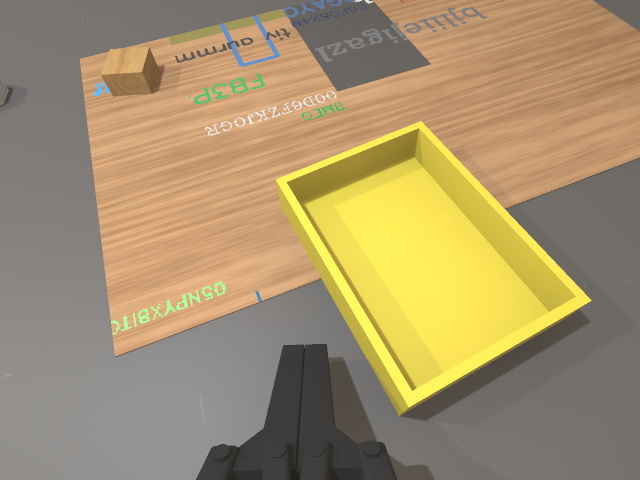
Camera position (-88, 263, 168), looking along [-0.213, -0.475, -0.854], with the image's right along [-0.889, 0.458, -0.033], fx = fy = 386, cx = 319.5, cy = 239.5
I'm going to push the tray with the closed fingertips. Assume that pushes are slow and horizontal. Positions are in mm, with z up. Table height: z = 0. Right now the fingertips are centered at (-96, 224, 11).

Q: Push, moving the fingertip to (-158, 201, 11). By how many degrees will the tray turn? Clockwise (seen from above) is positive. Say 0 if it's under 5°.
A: 0
